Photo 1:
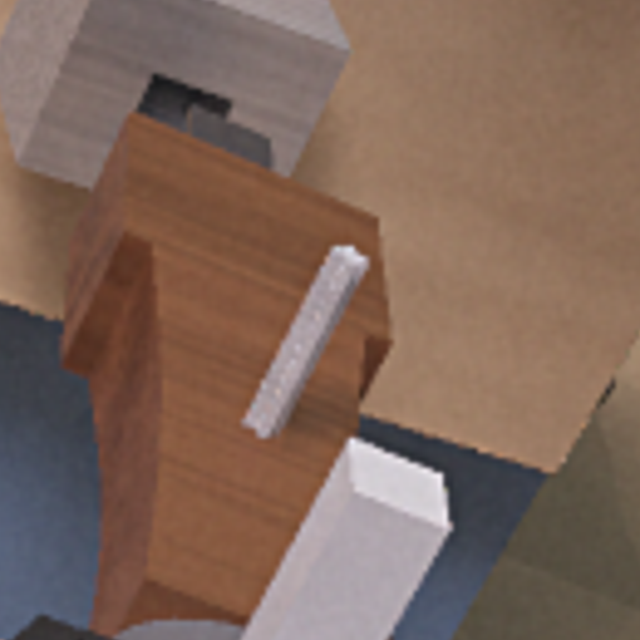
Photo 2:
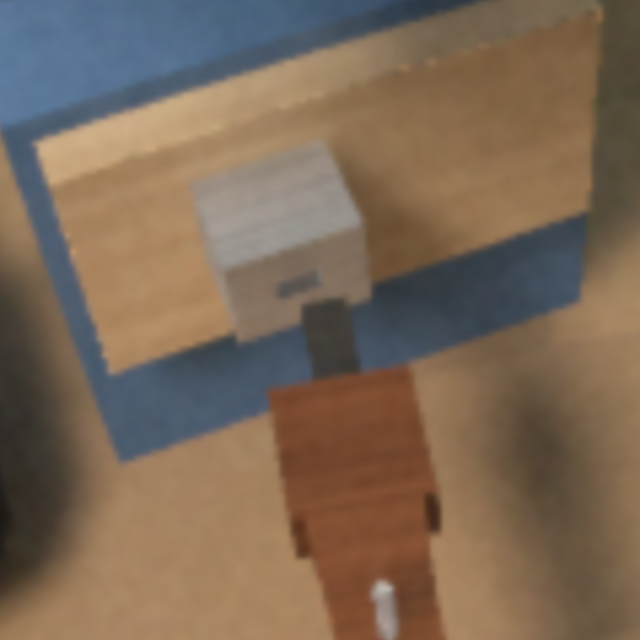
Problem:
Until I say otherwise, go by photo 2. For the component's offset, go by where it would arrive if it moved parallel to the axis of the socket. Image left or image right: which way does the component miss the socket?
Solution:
Image right
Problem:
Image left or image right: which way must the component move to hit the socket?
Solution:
Image left
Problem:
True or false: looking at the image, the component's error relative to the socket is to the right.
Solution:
True
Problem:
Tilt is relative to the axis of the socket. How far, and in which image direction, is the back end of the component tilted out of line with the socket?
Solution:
10.8° to the left
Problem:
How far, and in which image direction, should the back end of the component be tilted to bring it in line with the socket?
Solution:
10.8° to the right
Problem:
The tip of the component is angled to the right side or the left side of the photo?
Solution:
It is angled to the right side.
